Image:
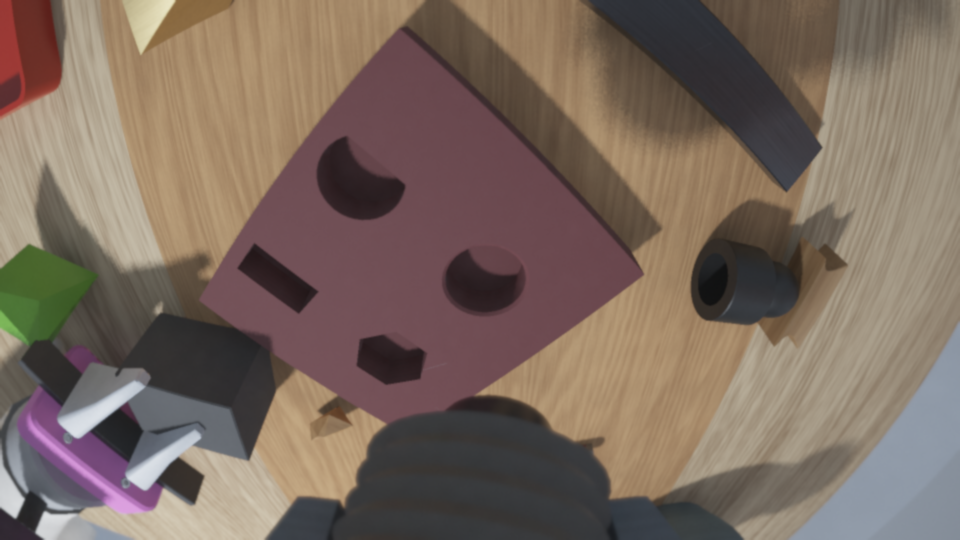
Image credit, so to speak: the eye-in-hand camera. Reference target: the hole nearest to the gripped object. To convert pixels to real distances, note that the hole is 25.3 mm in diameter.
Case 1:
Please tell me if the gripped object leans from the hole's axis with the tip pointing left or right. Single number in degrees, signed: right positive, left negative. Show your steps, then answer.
Tip at (496, 431)
20 mm back along its center line: (478, 521)
If it were straight, that would be at (500, 523)
The difference has a component of 22.2 px left
At about 6.02 px/mm, that's 22.2 / 6.02 = 3.7 mm
Its rear end leans asin(3.7 / 20) = 11° that way, so its tip points right
Answer: 11

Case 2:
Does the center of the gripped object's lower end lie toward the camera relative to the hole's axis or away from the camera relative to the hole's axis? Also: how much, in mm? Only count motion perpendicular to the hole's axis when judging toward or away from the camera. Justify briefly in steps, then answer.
Tip at (496, 431), hole at (485, 282)
Gap along the axis ≈ 61.8 mm
Pushed straight in, it lands at (488, 262)
Its miss has a component of 19.7 px toward the camera
Scale that way ≈ 2.73 px/mm
Offset = 19.7 / 2.73 = 7.2 mm
Answer: toward, 7.2 mm
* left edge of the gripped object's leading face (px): (442, 425)
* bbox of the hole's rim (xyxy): [445, 247, 526, 313]
